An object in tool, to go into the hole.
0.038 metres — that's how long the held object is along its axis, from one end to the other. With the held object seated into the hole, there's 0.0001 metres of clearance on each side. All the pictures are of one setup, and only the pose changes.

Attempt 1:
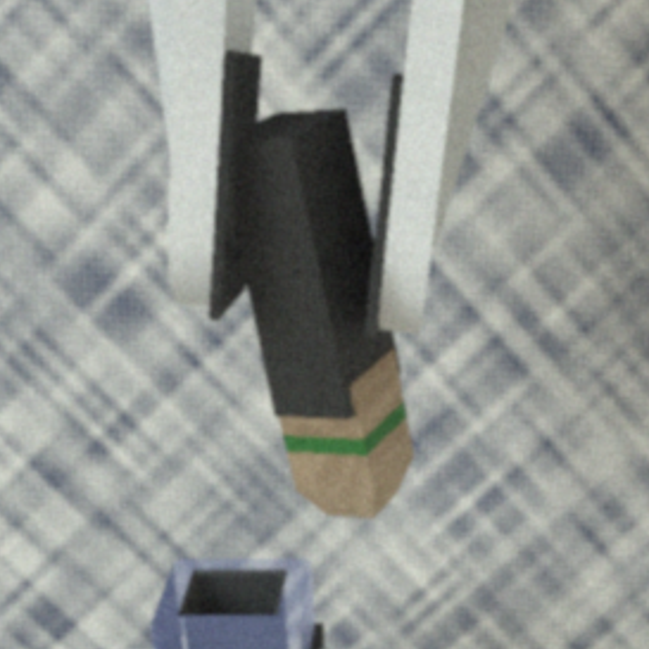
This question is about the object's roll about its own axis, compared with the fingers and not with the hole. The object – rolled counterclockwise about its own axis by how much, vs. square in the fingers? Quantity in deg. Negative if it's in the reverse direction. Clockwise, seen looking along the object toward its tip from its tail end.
-24

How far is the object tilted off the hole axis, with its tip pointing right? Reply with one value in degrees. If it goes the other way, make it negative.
9

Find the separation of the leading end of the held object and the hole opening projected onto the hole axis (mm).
9.6

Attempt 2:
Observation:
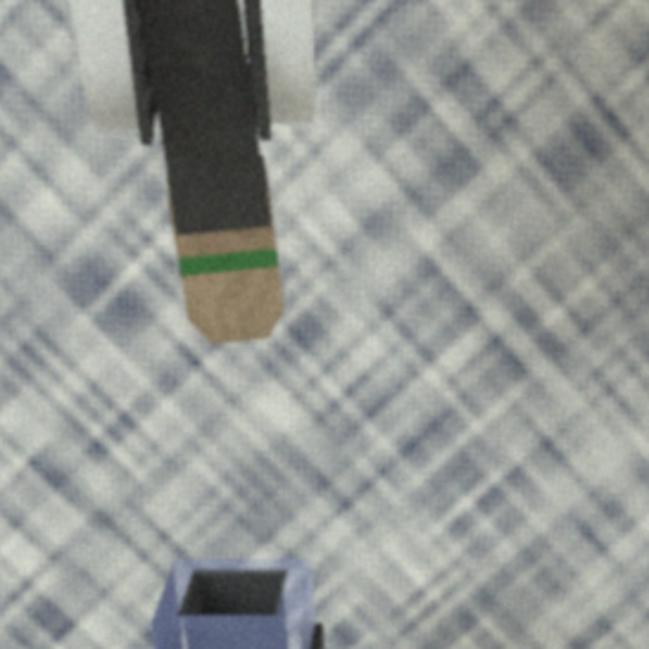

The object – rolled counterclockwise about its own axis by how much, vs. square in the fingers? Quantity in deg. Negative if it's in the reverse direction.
0

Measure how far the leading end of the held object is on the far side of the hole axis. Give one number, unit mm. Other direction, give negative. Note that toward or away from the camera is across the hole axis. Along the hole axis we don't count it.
3.8

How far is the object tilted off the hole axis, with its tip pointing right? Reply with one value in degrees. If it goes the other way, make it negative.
3

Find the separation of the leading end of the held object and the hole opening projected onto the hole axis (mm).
27.4

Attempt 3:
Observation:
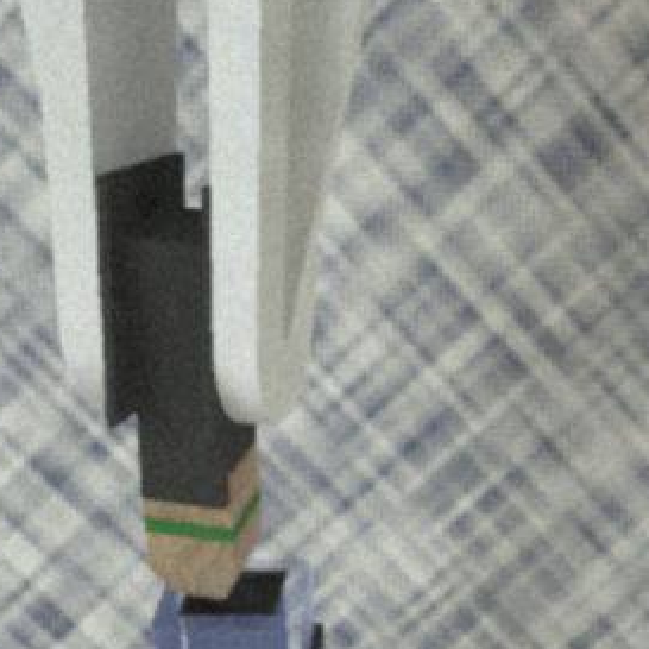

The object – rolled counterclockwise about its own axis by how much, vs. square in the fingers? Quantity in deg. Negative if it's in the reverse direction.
0

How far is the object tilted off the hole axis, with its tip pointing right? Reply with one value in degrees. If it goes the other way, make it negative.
-2

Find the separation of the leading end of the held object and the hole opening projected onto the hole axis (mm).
1.2

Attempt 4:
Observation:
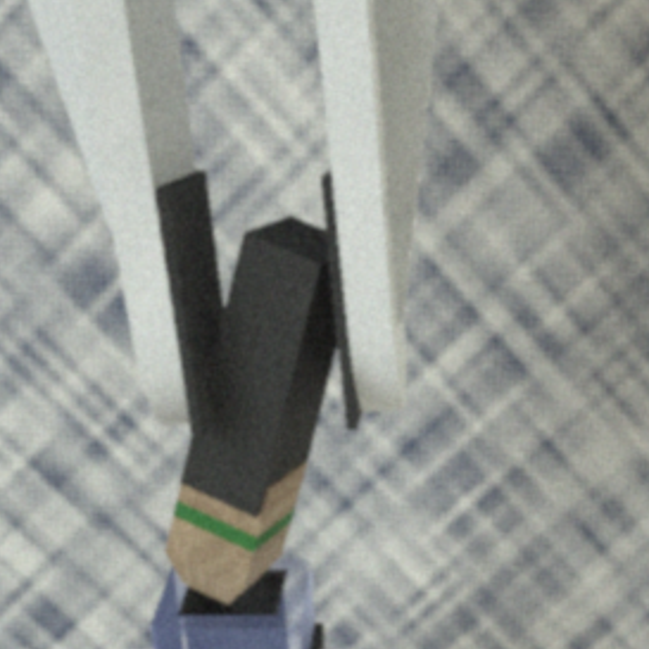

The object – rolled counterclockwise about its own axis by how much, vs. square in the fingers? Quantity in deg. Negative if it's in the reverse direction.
-19

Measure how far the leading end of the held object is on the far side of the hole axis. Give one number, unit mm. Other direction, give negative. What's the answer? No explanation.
0.0

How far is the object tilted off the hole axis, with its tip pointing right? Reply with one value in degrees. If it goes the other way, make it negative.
-17

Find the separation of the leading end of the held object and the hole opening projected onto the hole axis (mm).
1.2

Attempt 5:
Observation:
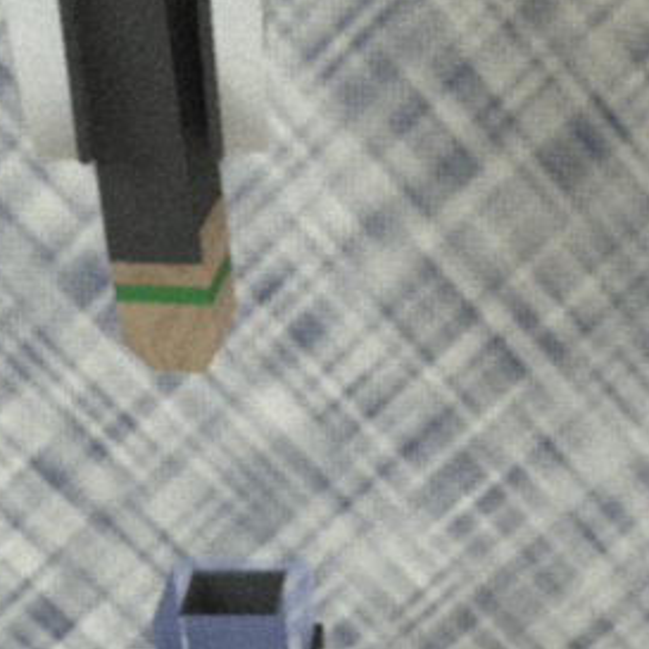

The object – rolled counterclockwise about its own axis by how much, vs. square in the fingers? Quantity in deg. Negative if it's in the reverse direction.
-15

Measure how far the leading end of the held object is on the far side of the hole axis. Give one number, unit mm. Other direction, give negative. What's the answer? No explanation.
4.6

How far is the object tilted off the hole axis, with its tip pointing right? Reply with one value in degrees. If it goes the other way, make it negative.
2

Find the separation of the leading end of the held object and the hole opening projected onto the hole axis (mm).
24.3

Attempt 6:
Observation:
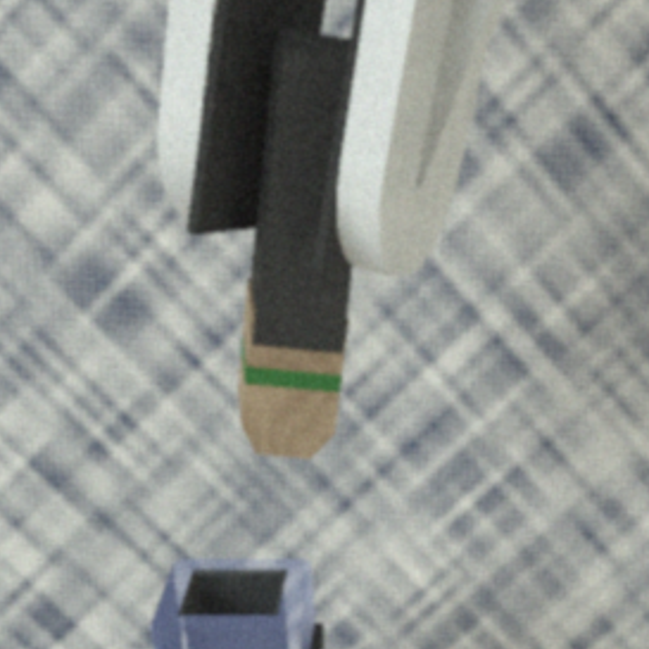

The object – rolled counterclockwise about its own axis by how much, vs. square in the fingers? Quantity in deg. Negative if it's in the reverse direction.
31

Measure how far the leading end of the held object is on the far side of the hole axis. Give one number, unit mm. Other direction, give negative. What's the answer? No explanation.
0.3

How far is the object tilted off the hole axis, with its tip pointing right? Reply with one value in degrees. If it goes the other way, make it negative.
-9

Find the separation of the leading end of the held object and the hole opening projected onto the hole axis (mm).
16.3

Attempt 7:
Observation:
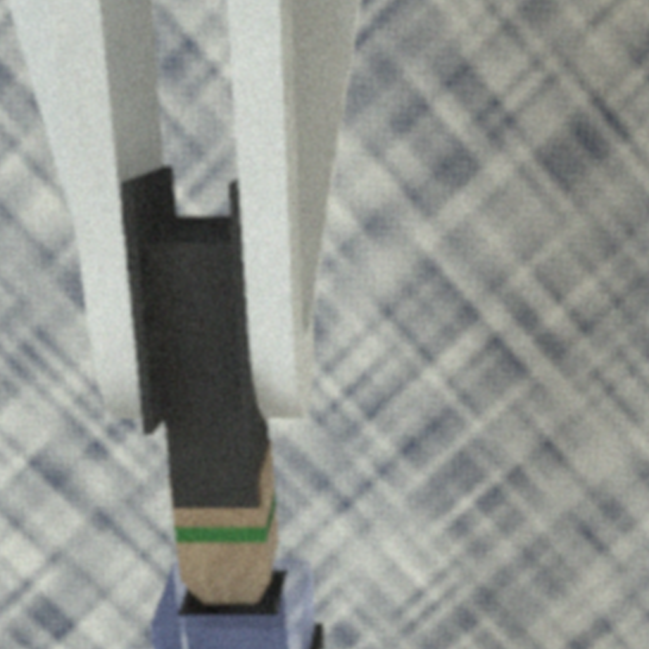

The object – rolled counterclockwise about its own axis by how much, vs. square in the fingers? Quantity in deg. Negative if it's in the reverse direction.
0

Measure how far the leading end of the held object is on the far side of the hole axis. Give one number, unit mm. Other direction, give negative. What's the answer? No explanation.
0.0

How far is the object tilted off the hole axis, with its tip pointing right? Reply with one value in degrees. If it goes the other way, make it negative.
0

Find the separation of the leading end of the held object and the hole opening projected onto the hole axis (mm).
0.2

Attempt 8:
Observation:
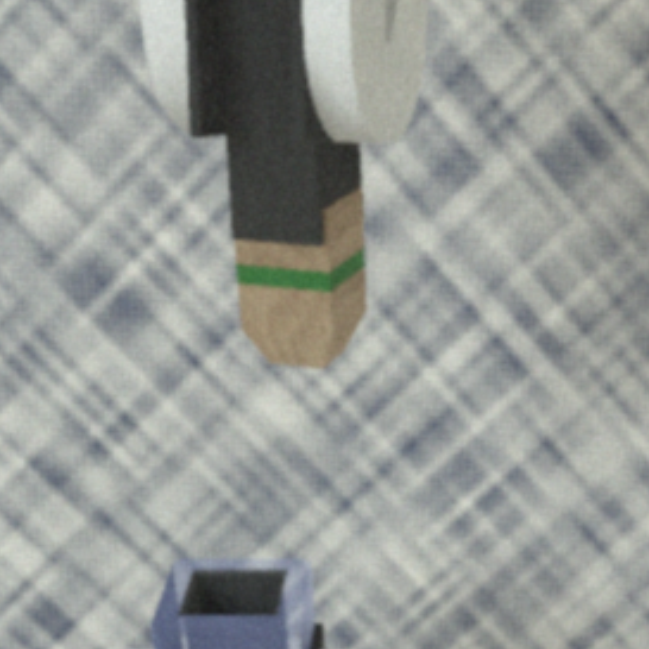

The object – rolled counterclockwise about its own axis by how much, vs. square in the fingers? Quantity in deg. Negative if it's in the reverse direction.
0

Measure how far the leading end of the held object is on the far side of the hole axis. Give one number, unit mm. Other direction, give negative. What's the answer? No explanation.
-1.5

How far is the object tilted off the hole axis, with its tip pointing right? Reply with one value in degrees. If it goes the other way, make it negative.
0

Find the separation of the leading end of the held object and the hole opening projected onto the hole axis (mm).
26.0
